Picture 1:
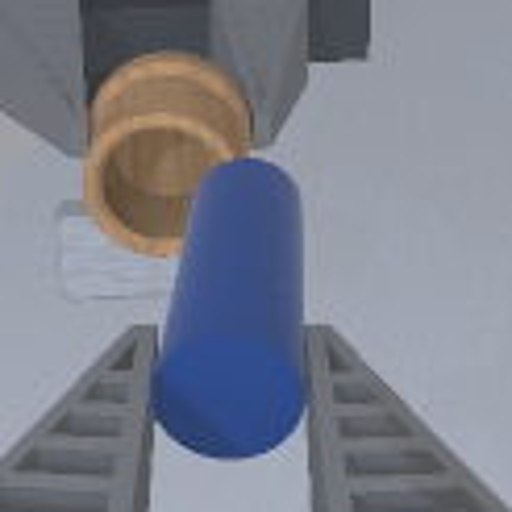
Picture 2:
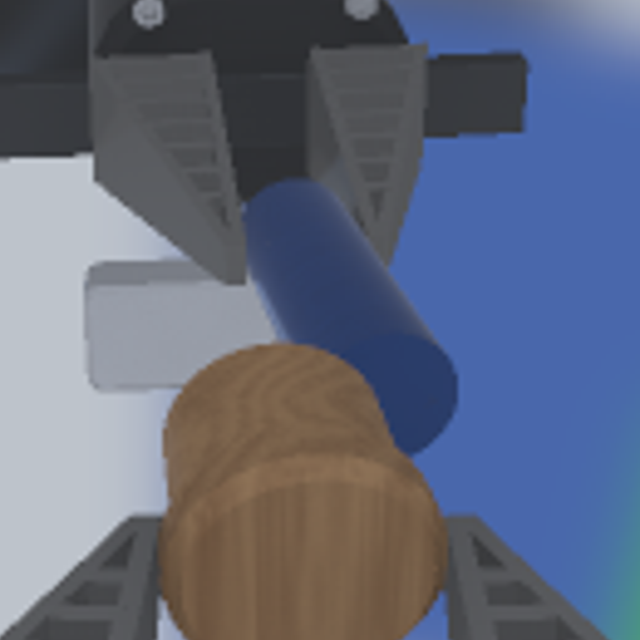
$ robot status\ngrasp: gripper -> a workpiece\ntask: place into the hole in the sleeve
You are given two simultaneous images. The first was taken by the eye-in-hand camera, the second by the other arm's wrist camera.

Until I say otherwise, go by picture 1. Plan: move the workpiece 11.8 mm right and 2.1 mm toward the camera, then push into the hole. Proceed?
No. That move goes the wrong way. Swing the workpiece's rear end 3° right and 3° away from the camera, pivoting on its tip. Move the workpiece 11.8 mm left and 2.1 mm toward the camera. Then slide it straight in.
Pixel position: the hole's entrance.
[161, 188]
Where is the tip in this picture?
[247, 208]
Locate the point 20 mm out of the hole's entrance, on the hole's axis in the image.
[151, 258]
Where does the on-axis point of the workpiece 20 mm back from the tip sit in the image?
[240, 273]
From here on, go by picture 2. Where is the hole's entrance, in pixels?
[272, 436]
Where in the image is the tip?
[387, 400]
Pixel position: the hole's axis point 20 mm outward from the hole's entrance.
[249, 342]
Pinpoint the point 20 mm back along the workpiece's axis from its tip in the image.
[341, 319]
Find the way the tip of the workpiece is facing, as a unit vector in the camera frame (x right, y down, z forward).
[0.20, 0.18, -0.96]
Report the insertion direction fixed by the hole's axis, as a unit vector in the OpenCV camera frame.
[0.15, 0.23, -0.96]
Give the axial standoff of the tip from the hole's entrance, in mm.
0.7 mm
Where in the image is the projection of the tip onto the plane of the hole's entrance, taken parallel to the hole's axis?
[388, 403]
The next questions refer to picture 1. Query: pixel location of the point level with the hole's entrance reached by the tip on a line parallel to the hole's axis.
[247, 206]
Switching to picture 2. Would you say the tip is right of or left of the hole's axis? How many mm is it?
right, 12.0 mm
